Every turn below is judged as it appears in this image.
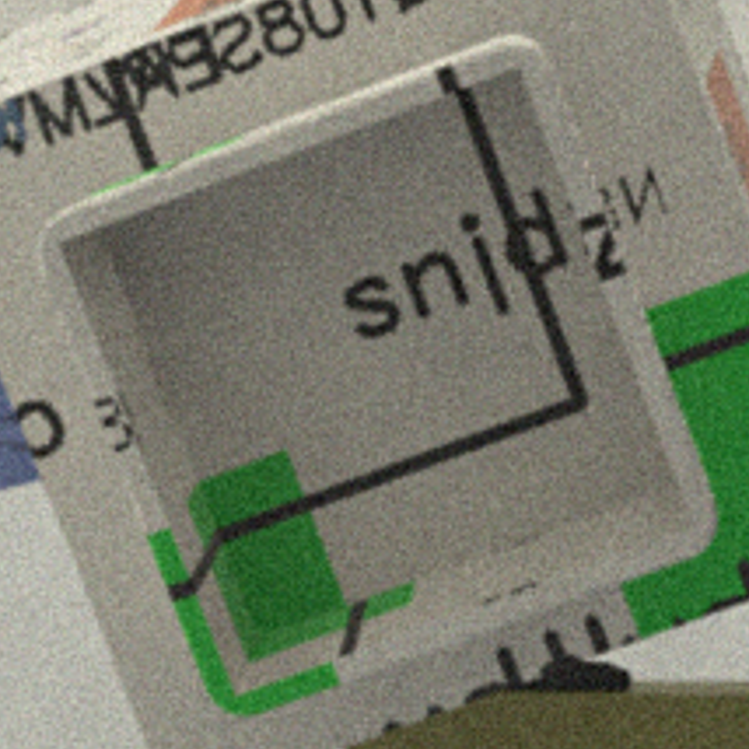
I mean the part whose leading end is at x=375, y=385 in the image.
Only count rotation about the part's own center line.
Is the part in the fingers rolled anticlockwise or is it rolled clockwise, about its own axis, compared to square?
anticlockwise
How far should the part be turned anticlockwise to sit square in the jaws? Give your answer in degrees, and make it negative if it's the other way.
-23.7
